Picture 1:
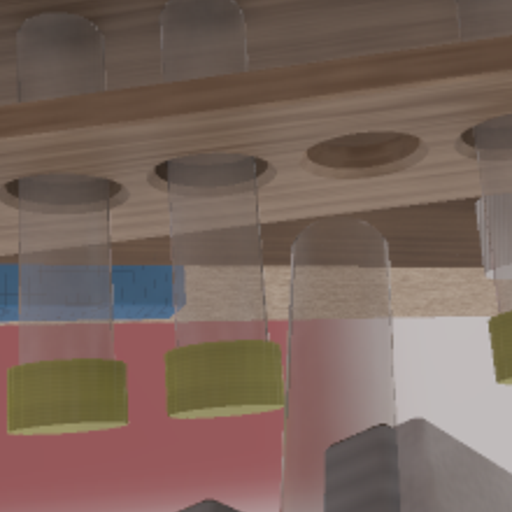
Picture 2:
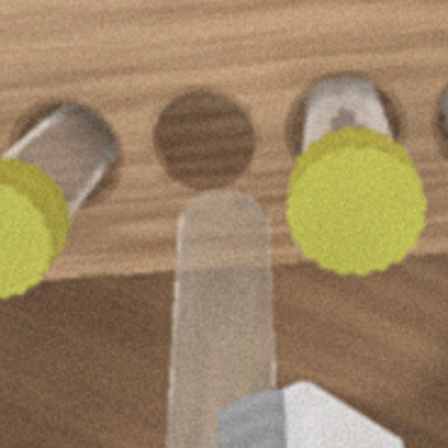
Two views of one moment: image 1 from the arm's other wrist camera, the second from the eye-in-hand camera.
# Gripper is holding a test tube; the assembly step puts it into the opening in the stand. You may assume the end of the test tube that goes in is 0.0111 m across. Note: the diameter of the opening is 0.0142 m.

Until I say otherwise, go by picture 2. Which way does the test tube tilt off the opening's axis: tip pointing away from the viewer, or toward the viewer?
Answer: Toward
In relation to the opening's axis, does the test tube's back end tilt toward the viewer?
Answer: No
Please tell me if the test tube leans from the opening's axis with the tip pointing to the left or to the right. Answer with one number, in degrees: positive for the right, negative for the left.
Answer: -13
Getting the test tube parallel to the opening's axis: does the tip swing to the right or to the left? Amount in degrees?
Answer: Right, 13 degrees
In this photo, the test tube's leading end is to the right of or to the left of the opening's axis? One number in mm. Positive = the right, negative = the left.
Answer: 6
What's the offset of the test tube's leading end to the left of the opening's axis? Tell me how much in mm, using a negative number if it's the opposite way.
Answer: -6
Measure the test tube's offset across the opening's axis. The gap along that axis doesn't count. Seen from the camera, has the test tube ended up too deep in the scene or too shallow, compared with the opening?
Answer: Too deep
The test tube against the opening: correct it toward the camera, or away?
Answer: toward the camera
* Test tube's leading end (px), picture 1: (340, 246)
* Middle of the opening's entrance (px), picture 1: (364, 156)
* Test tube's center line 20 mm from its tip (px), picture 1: (340, 396)
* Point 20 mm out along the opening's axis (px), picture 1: (380, 314)
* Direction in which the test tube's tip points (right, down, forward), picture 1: [-0.01, -0.76, 0.65]
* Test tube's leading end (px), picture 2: (224, 217)
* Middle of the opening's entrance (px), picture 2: (203, 143)
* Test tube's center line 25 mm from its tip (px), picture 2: (222, 396)
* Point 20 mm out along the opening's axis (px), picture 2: (180, 194)
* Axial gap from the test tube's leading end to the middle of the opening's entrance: 13 mm
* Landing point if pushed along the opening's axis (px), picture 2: (233, 183)
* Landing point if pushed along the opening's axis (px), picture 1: (330, 143)
